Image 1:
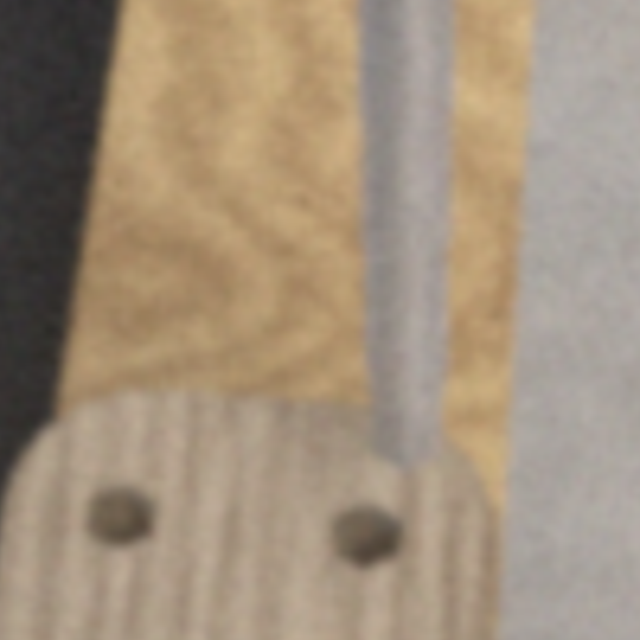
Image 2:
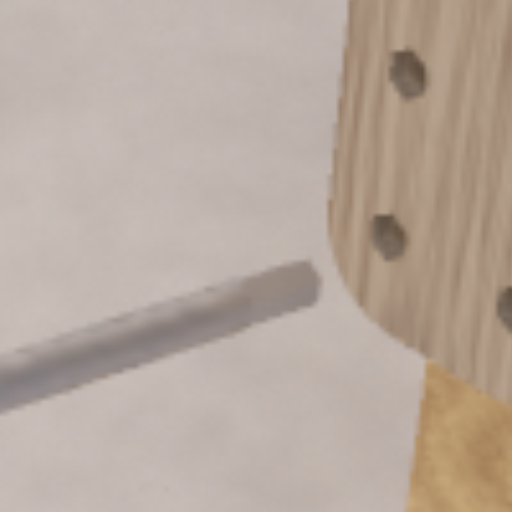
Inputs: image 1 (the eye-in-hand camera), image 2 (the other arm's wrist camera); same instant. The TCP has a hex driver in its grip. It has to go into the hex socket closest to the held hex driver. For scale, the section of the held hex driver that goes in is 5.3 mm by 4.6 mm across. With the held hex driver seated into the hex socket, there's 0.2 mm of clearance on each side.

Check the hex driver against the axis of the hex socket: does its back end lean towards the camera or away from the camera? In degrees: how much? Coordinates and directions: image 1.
6° towards

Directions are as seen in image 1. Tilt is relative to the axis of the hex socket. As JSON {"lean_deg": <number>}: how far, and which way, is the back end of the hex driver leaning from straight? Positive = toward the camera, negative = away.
{"lean_deg": 6}

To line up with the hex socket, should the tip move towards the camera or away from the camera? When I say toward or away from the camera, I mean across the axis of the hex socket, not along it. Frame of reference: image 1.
Towards

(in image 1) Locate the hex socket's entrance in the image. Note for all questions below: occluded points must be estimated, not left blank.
(366, 535)

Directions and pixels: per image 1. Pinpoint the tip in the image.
(406, 441)

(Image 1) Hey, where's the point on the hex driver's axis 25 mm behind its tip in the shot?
(406, 281)

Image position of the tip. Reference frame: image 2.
(306, 281)

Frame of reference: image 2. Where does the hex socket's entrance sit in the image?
(388, 238)

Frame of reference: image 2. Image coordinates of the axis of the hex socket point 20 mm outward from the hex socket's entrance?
(243, 303)

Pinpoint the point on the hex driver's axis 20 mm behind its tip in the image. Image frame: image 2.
(159, 331)

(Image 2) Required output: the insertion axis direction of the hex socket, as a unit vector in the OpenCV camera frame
[0.79, -0.41, 0.46]

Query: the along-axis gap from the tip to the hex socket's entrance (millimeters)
9

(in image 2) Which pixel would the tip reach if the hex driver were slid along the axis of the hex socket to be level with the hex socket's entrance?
(367, 254)

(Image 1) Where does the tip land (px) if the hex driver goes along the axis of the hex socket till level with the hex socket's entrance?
(405, 500)
